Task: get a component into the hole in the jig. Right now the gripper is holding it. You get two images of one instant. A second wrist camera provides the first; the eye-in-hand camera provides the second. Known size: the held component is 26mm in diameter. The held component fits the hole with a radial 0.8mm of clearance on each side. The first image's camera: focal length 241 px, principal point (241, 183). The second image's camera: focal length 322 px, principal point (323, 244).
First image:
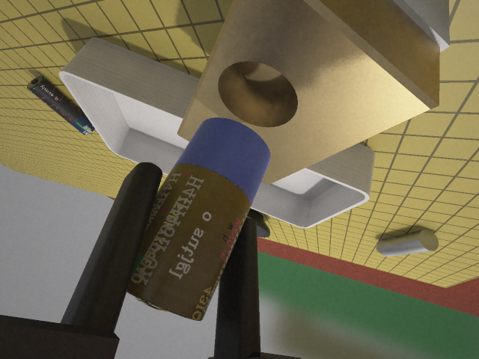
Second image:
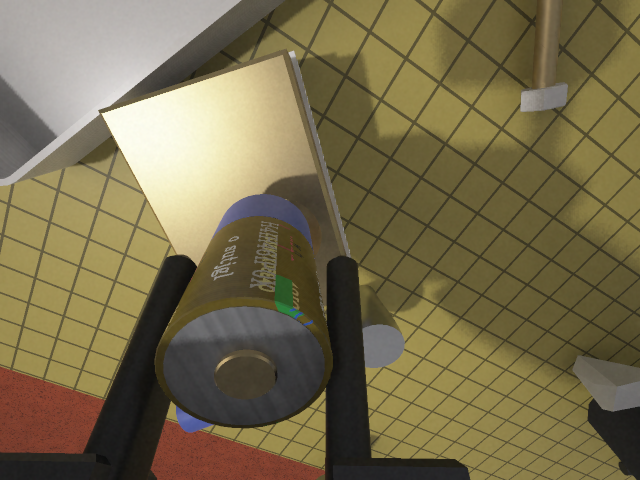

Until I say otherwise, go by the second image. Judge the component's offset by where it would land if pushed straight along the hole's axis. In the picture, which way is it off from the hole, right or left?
left

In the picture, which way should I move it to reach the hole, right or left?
right

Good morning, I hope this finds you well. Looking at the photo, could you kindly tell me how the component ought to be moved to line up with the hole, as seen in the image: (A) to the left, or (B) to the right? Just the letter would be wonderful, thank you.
B

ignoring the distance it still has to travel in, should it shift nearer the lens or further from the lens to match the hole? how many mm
further from the lens, 5.8 mm

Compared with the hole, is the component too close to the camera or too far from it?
Too close

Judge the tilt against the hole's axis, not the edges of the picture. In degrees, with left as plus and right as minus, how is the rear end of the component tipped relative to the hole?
-3.8°

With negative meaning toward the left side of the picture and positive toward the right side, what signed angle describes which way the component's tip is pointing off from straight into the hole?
-3.8°
